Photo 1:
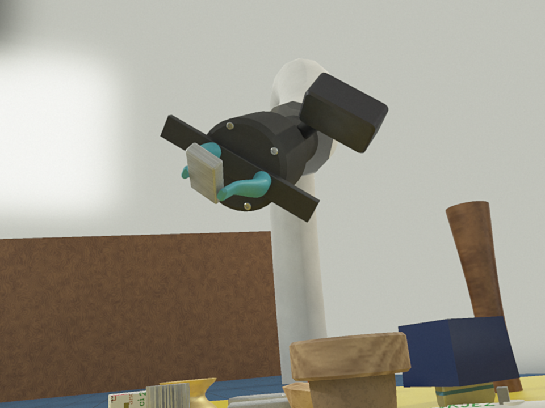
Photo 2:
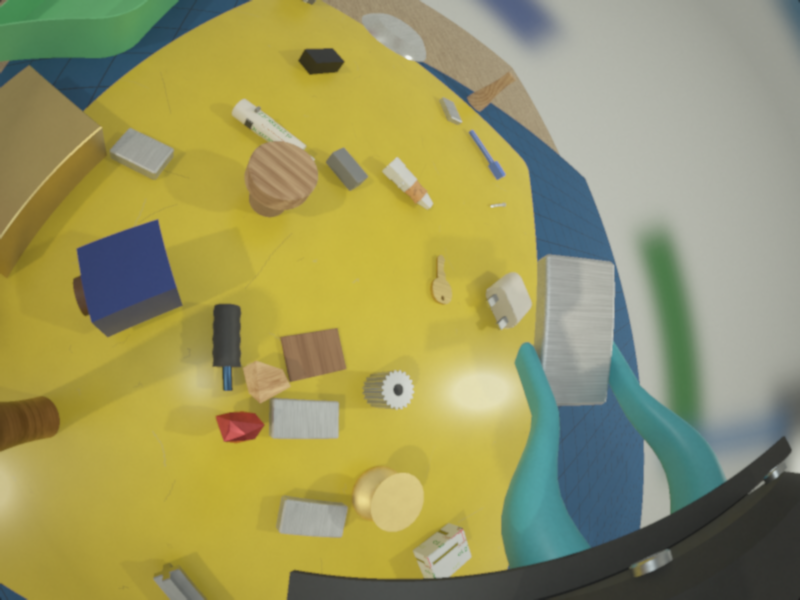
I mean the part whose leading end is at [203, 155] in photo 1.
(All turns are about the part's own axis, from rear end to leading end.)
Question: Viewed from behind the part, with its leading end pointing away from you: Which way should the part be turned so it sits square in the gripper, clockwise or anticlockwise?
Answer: Clockwise
